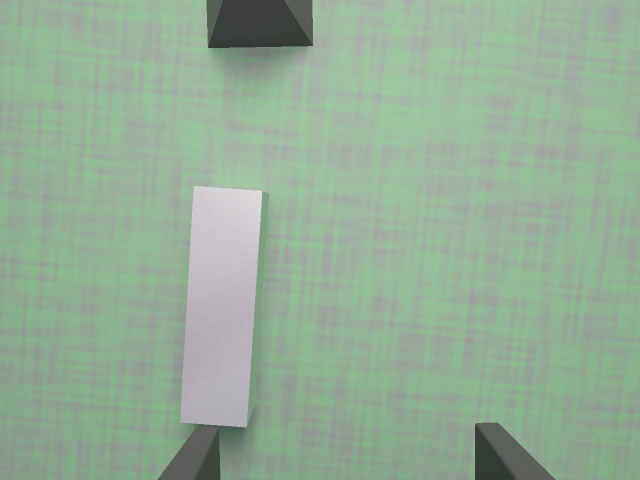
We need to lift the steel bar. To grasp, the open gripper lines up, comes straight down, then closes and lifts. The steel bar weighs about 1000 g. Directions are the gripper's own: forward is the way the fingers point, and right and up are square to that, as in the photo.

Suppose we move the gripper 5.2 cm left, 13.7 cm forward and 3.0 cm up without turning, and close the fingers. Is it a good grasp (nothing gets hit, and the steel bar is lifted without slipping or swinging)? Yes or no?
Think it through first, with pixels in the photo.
Open fingertips: (180, 282) and (299, 280)
Their height above the table: 0.7 cm
Way in: clear.
The fingers overlap it by 2.2 cm from their tips.
Width at the pads: 3.6 cm
Once gripped, the pads press on it about 5° from head-on.
Weight: about 1000 g
Center of mass: (226, 302), 1.1 cm horizontally from the middle of where it's gripped
The pads can hold that.
Answer: Yes
